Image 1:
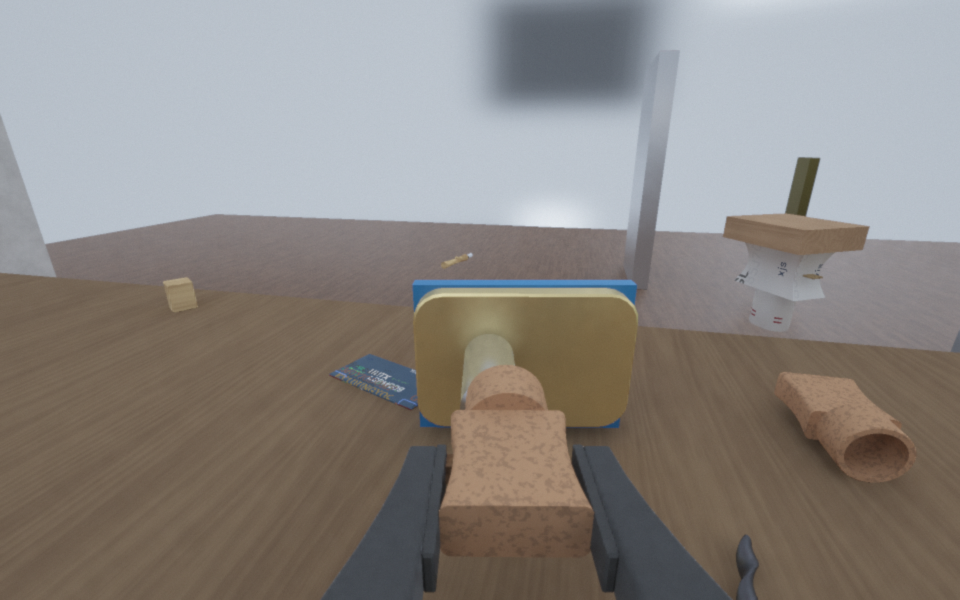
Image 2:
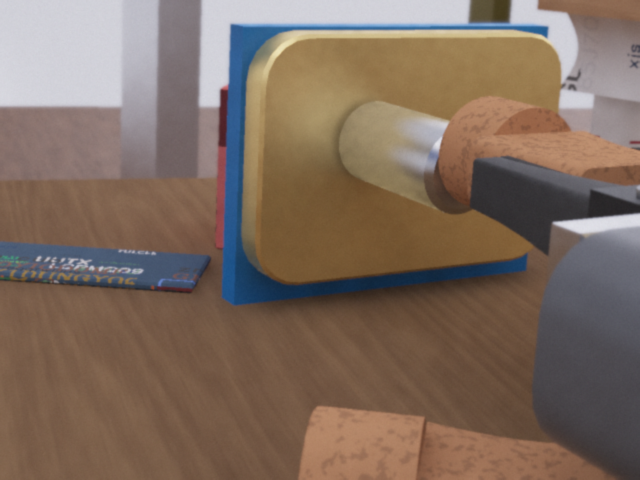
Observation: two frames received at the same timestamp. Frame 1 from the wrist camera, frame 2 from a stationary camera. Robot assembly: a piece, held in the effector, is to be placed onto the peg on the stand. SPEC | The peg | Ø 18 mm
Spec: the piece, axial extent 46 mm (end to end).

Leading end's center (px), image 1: (505, 399)
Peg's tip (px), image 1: (490, 410)
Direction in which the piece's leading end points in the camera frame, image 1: [0.01, -0.33, 0.94]
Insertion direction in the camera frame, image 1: [0.00, -0.33, 0.94]
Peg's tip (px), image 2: (465, 172)
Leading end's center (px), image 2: (484, 151)
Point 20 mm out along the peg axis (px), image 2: (527, 193)
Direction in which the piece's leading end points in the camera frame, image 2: [-0.49, -0.24, 0.84]
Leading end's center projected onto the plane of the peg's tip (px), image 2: (483, 151)
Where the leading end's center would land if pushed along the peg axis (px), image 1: (505, 398)

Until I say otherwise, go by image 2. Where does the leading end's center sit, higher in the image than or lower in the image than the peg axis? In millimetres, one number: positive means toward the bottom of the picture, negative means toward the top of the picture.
-5

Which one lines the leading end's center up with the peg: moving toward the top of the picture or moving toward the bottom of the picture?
Down

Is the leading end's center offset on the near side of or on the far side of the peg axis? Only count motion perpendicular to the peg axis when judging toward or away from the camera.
Far side

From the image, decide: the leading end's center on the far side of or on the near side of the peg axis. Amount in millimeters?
3 mm to the far side
